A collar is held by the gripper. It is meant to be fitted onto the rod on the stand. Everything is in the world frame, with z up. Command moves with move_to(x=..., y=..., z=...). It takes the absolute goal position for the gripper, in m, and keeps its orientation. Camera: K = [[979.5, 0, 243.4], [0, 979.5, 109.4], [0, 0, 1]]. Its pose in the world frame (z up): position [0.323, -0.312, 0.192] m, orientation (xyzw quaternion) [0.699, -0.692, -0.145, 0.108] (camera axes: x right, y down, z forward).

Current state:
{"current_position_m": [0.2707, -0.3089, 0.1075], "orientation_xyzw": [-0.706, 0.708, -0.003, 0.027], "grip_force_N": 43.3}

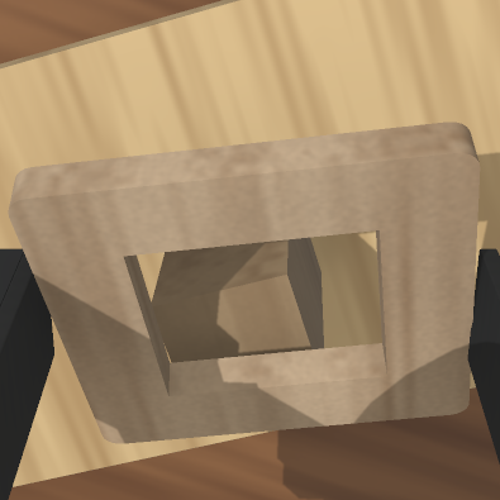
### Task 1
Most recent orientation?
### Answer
[-0.706, 0.708, -0.003, 0.027]
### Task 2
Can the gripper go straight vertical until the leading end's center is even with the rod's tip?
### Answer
move_to(x=0.2707, y=-0.3089, z=0.0995)
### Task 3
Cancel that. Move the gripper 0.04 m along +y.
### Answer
move_to(x=0.2707, y=-0.2689, z=0.1075)
